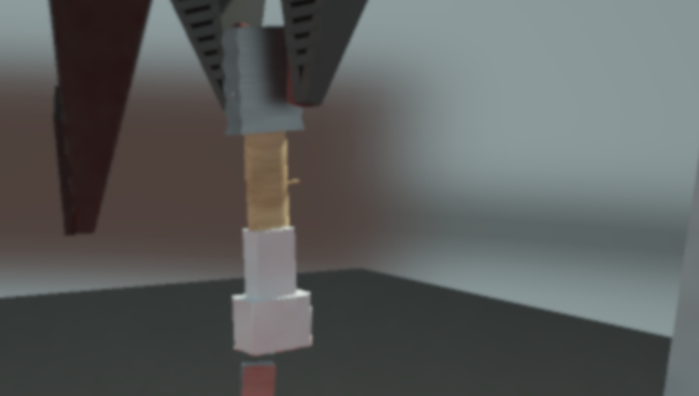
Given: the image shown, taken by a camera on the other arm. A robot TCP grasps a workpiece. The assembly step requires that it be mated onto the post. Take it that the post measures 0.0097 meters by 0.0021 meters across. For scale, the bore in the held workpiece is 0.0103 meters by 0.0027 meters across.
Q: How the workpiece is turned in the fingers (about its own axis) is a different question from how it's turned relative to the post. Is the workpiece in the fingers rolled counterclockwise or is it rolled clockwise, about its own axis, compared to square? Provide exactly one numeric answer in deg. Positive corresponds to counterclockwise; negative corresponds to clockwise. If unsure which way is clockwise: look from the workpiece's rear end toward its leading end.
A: -29

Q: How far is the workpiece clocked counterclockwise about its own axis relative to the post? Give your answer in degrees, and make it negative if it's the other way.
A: 8

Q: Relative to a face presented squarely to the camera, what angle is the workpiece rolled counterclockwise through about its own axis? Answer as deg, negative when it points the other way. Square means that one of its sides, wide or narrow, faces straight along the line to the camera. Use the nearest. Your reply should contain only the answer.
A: 31

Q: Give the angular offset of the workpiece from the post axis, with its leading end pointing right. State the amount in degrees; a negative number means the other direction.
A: 6

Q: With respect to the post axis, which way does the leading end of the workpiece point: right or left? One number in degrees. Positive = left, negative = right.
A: -6

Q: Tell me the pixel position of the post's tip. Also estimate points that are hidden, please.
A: (258, 362)

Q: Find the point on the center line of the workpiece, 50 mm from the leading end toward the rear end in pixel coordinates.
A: (266, 168)

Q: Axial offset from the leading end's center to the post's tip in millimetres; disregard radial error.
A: 4.3 mm

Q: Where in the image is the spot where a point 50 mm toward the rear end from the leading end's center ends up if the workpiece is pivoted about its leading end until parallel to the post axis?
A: (284, 168)

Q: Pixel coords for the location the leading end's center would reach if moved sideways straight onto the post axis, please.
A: (259, 347)

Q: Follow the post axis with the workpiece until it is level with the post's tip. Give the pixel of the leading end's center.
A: (272, 361)
